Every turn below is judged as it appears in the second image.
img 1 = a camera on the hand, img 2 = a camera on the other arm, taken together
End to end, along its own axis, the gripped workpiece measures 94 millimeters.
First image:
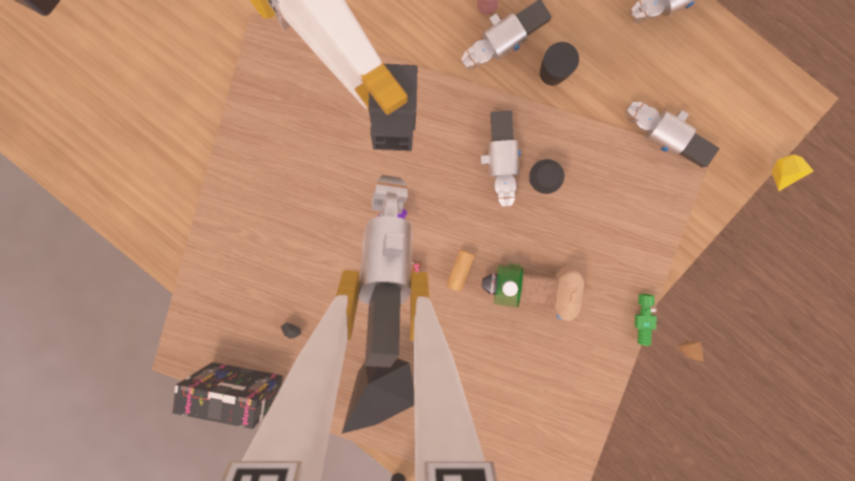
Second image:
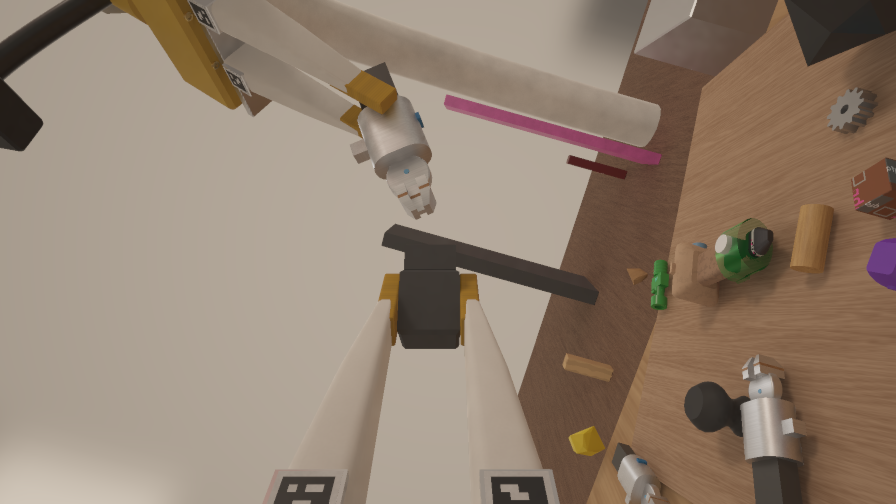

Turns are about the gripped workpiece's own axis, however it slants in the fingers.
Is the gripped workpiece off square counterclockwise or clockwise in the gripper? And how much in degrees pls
Counterclockwise, 11°

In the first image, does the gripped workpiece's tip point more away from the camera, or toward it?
Away

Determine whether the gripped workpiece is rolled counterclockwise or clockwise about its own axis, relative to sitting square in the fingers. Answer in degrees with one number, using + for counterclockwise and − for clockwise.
11
